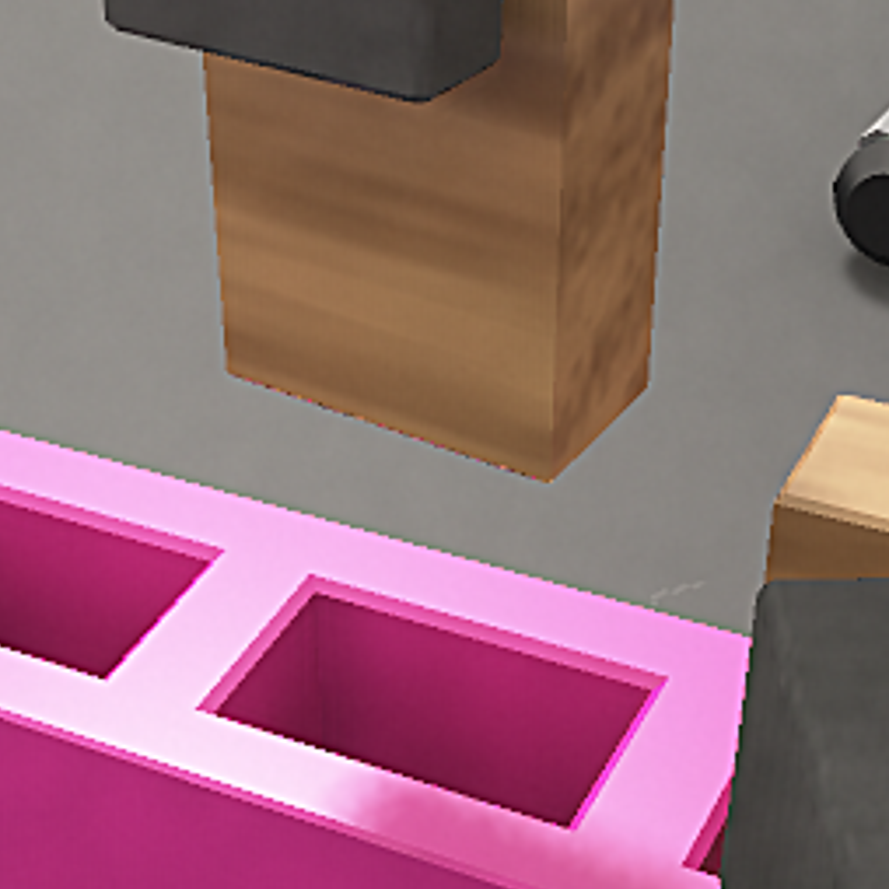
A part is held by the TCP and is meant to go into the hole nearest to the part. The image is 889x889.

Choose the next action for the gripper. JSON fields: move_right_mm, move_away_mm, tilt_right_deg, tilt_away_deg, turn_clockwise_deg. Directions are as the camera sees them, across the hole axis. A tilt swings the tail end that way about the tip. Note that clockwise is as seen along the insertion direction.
{"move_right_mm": -0.2, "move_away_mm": -0.1, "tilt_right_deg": 0, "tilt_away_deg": 0, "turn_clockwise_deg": -7}
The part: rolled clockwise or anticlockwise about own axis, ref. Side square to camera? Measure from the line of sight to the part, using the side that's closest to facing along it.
clockwise
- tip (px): (434, 386)
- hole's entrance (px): (432, 693)
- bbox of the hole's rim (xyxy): [211, 582, 653, 819]
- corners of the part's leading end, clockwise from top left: (237, 377), (336, 300), (636, 395), (546, 483)
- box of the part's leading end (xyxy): [237, 300, 636, 483]
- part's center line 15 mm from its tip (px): (433, 156)
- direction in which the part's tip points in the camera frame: [0.03, 0.77, 0.63]
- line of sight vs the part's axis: 58°
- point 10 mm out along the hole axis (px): (432, 574)
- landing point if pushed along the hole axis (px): (436, 691)
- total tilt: 0°
